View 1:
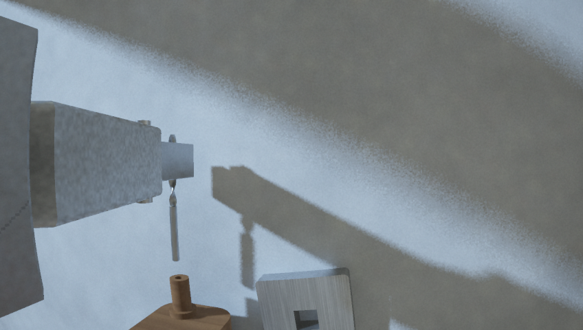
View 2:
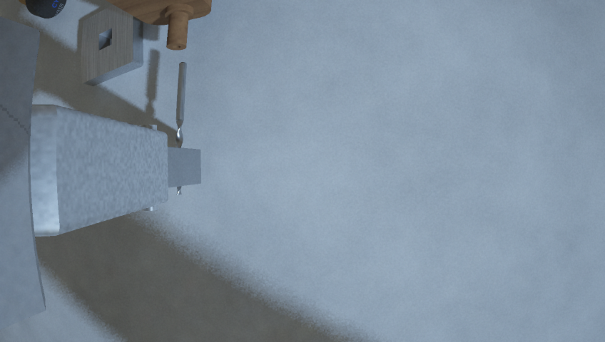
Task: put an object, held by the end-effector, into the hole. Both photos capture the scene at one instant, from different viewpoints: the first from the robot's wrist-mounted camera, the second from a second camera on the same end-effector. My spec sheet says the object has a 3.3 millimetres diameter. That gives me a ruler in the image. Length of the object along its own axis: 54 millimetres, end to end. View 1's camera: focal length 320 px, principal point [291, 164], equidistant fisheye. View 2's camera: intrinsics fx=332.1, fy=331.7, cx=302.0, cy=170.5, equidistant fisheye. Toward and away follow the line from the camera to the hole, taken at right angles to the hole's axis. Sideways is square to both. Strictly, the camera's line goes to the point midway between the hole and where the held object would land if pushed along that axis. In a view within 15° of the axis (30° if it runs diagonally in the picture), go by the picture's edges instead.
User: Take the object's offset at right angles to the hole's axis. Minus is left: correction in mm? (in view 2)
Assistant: -3.4 mm
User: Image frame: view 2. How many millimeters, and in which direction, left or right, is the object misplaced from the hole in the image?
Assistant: 3.4 mm, right
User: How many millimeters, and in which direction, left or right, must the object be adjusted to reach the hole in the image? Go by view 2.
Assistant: 3.4 mm, left
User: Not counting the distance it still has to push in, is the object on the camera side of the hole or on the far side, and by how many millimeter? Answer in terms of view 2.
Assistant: On the far side, 0.9 mm.
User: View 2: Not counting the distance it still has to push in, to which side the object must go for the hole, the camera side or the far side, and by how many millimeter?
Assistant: To the camera side, 0.9 mm.
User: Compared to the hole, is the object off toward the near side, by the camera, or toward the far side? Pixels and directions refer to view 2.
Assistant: Toward the far side, 0.9 mm.
